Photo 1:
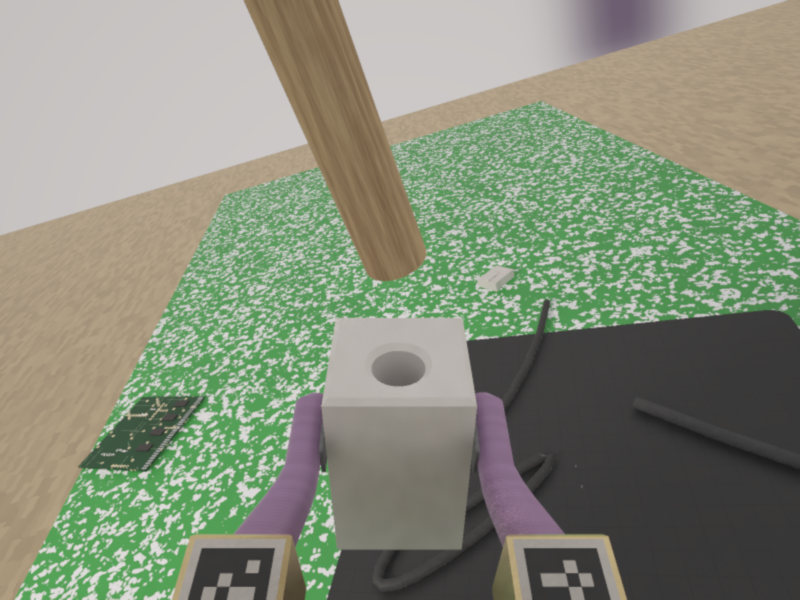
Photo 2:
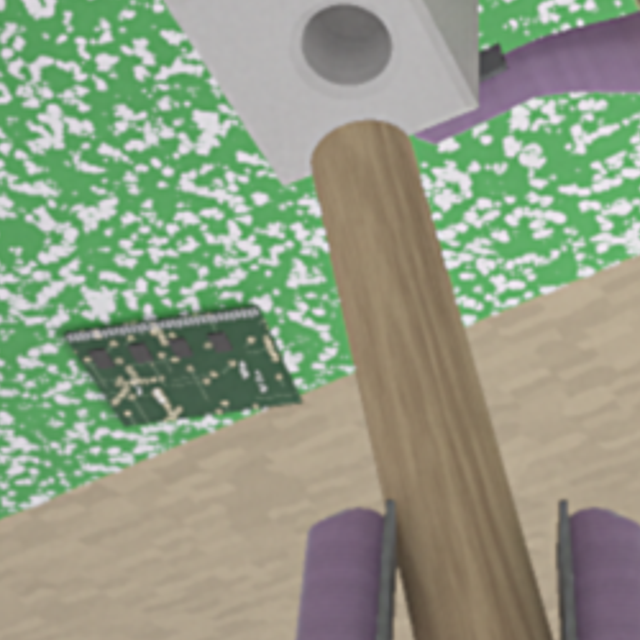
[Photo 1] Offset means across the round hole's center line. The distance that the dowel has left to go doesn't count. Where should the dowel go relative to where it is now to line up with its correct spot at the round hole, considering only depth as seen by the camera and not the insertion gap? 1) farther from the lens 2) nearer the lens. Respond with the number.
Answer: 1

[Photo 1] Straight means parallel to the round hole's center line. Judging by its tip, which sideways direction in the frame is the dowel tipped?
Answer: Right

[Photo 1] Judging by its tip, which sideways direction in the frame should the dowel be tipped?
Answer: Left

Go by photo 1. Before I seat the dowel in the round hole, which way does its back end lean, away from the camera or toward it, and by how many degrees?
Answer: Toward the camera, by 7 degrees.

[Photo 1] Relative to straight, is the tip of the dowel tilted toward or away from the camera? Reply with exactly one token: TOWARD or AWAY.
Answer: AWAY
